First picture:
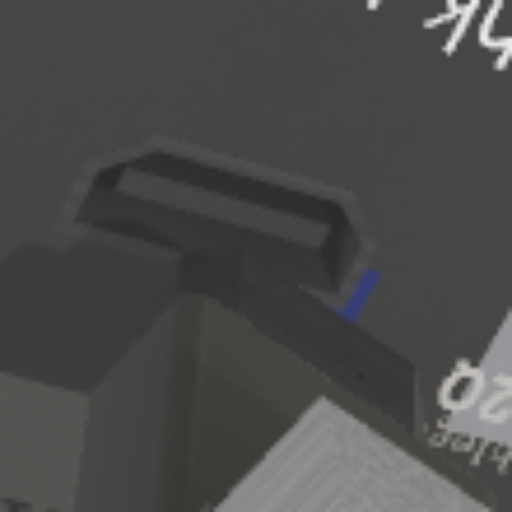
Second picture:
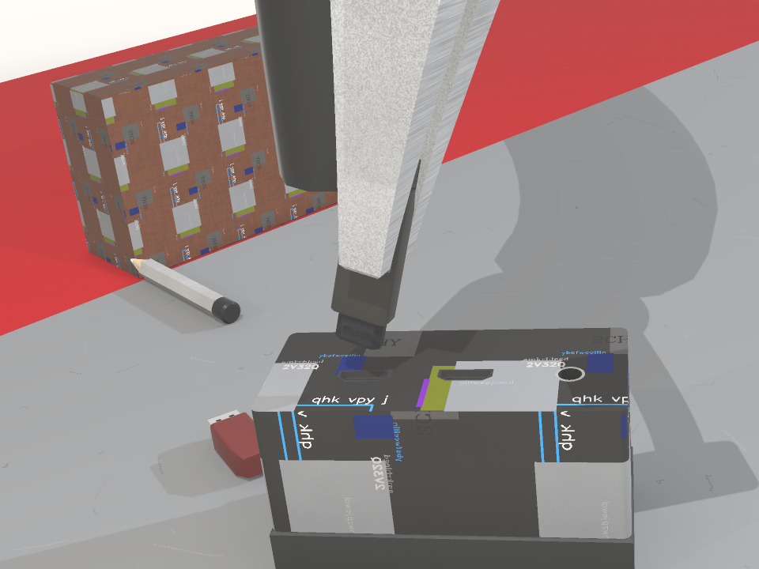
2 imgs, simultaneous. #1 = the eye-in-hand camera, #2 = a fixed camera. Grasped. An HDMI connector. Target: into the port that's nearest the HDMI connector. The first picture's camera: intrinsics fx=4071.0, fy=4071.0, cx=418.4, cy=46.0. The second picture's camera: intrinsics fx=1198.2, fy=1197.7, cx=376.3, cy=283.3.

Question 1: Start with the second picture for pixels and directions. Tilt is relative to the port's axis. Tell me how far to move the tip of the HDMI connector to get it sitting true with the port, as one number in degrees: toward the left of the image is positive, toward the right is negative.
-15°
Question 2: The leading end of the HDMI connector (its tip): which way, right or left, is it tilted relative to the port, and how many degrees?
Left, 15°
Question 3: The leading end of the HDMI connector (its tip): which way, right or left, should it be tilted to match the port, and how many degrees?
Right, 15°
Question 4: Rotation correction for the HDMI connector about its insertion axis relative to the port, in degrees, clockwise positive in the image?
-12
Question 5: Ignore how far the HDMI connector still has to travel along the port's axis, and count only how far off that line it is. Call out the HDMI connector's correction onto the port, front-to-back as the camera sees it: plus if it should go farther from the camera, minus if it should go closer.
+1.4 mm
